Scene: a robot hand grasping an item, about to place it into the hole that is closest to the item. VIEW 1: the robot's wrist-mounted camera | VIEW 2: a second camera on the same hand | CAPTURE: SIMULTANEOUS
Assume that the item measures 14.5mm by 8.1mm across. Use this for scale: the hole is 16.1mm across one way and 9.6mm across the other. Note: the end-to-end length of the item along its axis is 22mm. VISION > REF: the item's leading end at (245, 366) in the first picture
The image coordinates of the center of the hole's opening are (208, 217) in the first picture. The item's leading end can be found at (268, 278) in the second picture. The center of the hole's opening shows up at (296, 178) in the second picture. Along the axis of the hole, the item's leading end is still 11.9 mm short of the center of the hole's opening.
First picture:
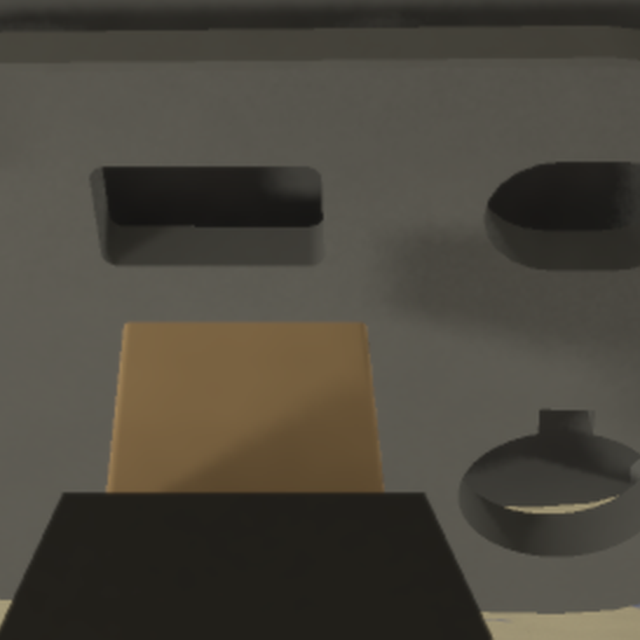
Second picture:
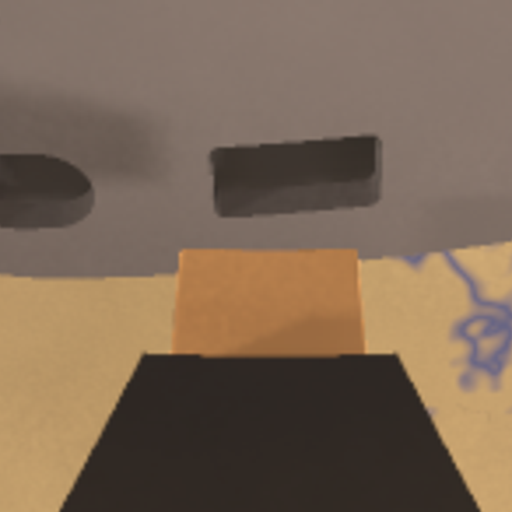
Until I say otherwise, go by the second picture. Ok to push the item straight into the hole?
No. Swing the item's rear end 3° to the right, pivoting on its tip. Roll it 3° anticlockwise, as seen from its rear end. Move the item 0.3 cm to the right. Then guide it straight in.
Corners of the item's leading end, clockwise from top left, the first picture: (123, 320), (367, 320), (361, 410), (129, 410)
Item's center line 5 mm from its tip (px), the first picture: (245, 442)
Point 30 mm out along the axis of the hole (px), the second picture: (328, 460)
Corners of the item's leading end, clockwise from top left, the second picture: (179, 247), (358, 247), (352, 305), (185, 305)
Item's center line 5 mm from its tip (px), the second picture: (268, 325)
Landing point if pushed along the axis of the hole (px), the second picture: (261, 181)
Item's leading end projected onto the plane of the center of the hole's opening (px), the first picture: (254, 217)

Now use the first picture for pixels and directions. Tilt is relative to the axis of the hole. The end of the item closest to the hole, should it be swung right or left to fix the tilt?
It should be swung right.

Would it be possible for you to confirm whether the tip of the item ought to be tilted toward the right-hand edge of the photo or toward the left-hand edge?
It ought to be tilted toward the right-hand edge.
